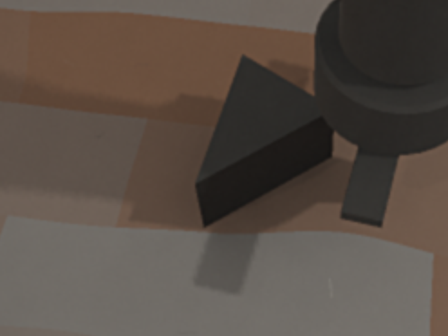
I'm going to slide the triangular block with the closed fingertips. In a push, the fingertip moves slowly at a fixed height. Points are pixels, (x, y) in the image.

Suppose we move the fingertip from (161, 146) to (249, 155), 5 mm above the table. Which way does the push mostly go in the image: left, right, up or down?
right

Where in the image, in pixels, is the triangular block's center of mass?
(260, 138)

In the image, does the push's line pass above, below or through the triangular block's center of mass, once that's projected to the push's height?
Through it

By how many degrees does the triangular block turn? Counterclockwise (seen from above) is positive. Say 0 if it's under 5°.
0
